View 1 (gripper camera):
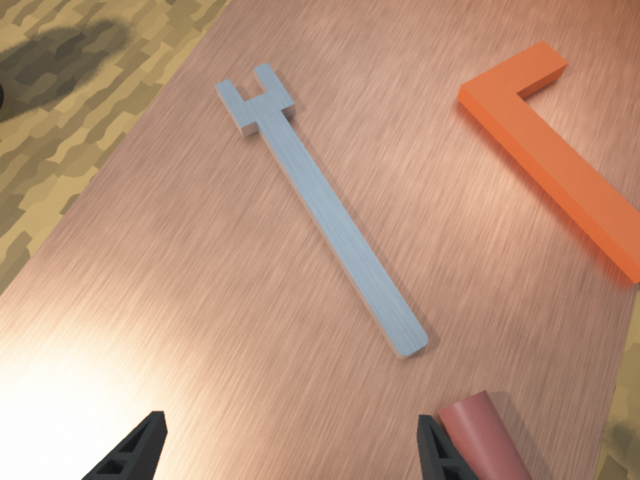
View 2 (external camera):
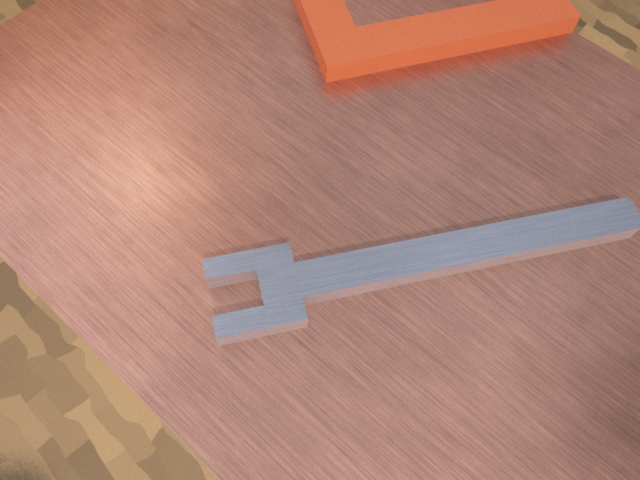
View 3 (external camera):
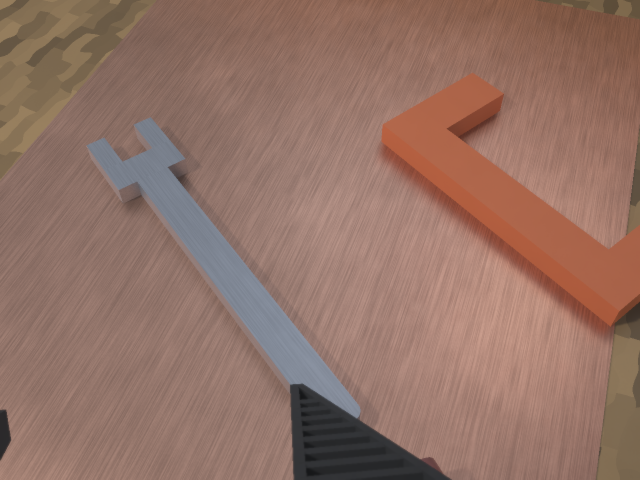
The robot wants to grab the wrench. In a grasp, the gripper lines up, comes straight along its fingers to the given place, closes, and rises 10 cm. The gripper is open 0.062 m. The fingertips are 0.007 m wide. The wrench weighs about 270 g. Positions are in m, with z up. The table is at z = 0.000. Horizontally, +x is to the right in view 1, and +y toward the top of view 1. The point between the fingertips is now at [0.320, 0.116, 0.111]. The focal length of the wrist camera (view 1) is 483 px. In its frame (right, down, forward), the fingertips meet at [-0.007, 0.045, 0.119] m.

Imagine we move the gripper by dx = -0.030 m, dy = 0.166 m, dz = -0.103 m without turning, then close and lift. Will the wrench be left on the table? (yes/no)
yes

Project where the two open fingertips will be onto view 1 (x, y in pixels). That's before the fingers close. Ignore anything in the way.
[206, 128] and [312, 128]

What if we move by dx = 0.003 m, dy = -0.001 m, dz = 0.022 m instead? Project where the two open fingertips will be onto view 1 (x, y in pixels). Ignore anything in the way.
[146, 418] and [448, 423]

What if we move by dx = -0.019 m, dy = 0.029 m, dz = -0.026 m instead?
[145, 332] and [337, 334]
